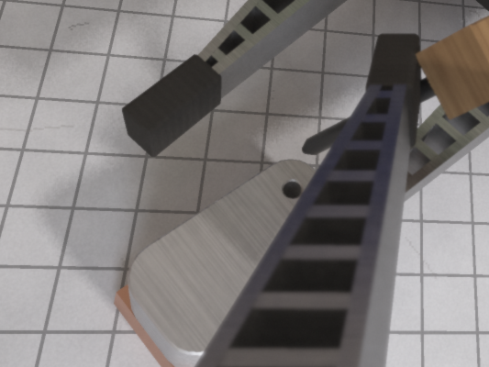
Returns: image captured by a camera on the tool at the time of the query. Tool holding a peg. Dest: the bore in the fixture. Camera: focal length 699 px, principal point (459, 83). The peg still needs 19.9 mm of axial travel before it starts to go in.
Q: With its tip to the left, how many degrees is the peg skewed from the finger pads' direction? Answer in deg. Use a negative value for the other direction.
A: 51

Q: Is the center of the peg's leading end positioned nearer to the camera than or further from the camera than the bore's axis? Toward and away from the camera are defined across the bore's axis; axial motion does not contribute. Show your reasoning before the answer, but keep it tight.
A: Tip at (304, 150), bore at (292, 188)
Gap along the axis ≈ 19.9 mm
Pushed straight in, it lands at (294, 181)
Its miss has a component of 8.0 px further from the camera
Scale that way ≈ 3.17 px/mm
Offset = 8.0 / 3.17 = 2.5 mm
Answer: further

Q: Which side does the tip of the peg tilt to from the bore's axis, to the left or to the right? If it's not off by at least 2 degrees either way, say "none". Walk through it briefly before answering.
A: Tip at (304, 150)
50 mm back along its center line: (446, 78)
If it were straight, that would be at (341, 43)
The difference has a component of 114.2 px to the right
At about 4.48 px/mm, that's 114.2 / 4.48 = 25.5 mm
Its rear end leans asin(25.5 / 50) = 31° that way, so its tip points to the left
Answer: left

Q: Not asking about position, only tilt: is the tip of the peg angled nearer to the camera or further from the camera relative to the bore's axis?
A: nearer
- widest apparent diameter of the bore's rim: 18 px
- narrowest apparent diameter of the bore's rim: 17 px
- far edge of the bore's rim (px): (295, 181)
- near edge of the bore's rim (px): (289, 196)
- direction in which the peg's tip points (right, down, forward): [-0.77, 0.38, 0.51]
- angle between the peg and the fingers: 77 degrees
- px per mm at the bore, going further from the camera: 3.2
